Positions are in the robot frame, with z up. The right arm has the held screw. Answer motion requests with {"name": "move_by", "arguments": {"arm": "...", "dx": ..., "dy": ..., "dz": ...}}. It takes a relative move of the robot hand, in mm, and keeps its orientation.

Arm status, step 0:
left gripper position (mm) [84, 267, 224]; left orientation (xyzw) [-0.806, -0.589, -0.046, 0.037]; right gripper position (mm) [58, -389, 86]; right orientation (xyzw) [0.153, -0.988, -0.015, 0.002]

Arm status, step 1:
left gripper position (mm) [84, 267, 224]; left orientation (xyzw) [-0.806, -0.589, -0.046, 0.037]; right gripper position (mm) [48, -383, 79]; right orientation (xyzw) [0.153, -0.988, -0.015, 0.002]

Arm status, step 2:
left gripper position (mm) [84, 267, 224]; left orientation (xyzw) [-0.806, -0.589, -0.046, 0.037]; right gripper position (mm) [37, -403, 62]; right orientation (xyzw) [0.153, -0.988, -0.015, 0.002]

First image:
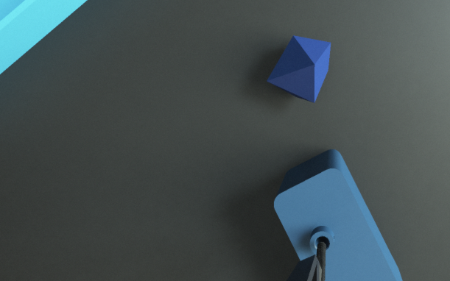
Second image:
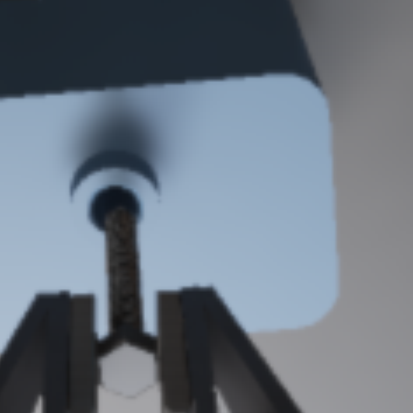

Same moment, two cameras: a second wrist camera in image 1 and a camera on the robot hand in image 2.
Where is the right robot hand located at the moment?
[37, -403, 62]

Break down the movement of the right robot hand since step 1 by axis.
[-11, -20, -17]
